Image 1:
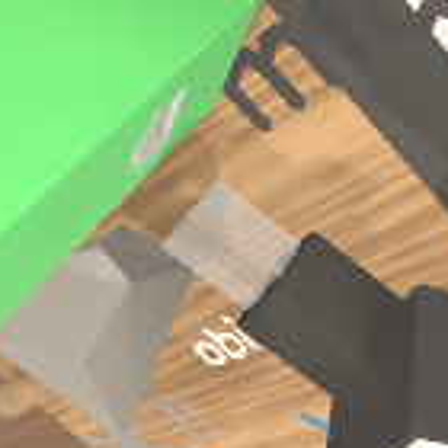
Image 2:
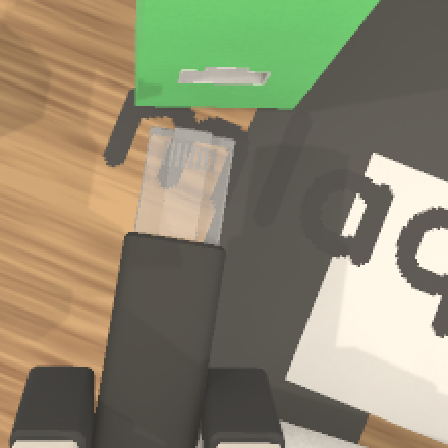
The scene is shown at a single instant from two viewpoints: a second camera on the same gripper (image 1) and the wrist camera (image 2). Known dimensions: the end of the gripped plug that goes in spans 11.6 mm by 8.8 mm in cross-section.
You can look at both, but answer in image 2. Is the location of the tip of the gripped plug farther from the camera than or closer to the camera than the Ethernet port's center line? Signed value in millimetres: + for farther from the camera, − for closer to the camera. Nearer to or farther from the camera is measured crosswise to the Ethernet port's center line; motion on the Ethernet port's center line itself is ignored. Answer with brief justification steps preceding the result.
Image 2: tip at (192, 136), Ethernet port at (223, 77)
Image 1: tip at (189, 212), Ethernet port at (160, 130)
Let g be the gap along the axis, d the offset away from image 2's camera, and s the offset to the right in image 2
s ≈ -4.4 mm
In image 2 it looks 8.1 mm out along the axis: 0.97 g + 0.23 d = 8.1
In image 1 it looks 7.4 mm across the axis (down is positive): -0.82 d - 0.58 s = 7.4
Solving: g = 9.8 mm, d = -5.9 mm
So: -5.9

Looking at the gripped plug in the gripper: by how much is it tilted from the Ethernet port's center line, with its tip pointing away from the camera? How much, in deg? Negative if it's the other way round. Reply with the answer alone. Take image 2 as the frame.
+1

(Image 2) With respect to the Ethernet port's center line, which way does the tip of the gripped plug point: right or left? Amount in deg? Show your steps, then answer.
Tip at (192, 136)
30 mm back along its center line: (157, 350)
If it were straight, that would be at (190, 353)
The difference has a component of 32.4 px left
At about 7.31 px/mm, that's 32.4 / 7.31 = 4.4 mm
Its tail end leans asin(4.4 / 30) = 8° that way, so its tip points right
So: 8 degrees right

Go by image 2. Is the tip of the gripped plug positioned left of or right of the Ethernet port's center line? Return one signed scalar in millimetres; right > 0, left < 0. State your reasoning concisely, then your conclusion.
Tip at (192, 136), Ethernet port at (223, 77)
Gap along the axis ≈ 9.7 mm
Pushed straight in, it lands at (192, 67)
Its miss has a component of 30.9 px left
Scale that way ≈ 7.03 px/mm
Offset = 30.9 / 7.03 = 4.4 mm
So: -4.4
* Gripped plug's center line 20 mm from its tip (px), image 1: (301, 297)
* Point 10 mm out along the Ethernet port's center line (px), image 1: (221, 169)
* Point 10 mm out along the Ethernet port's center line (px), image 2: (223, 145)
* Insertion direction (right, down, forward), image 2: [0.01, -1.00, 0.08]
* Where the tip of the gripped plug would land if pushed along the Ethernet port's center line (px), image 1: (128, 174)
